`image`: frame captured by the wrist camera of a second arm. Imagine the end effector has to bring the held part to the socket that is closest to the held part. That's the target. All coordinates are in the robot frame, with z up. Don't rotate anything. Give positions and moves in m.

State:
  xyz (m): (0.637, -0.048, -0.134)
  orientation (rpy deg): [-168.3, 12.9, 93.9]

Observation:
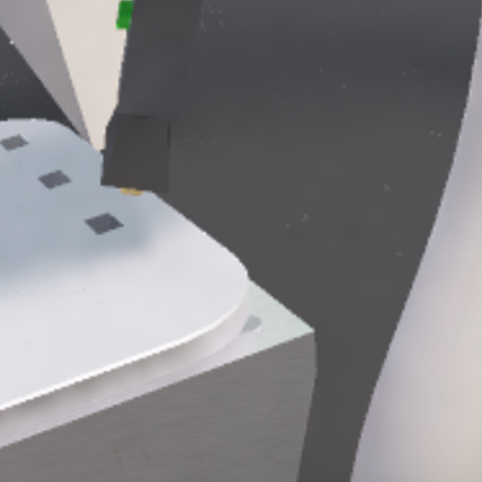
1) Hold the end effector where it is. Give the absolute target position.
(0.637, -0.048, -0.134)
